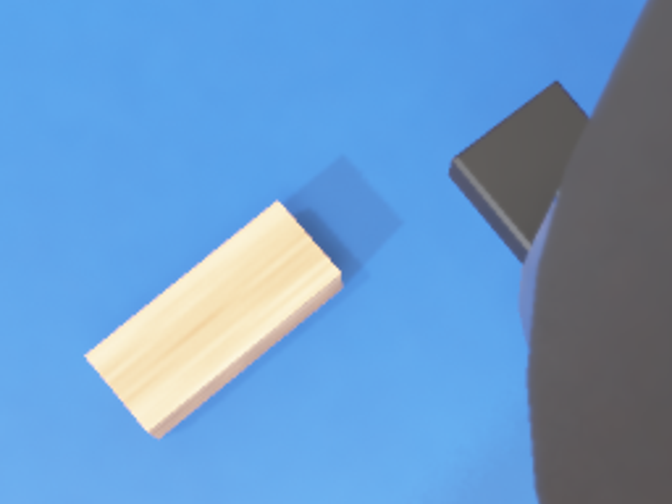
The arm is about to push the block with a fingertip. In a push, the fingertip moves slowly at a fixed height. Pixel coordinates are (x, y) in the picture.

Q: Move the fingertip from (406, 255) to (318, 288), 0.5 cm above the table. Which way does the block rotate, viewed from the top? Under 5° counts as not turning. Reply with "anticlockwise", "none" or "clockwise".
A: none
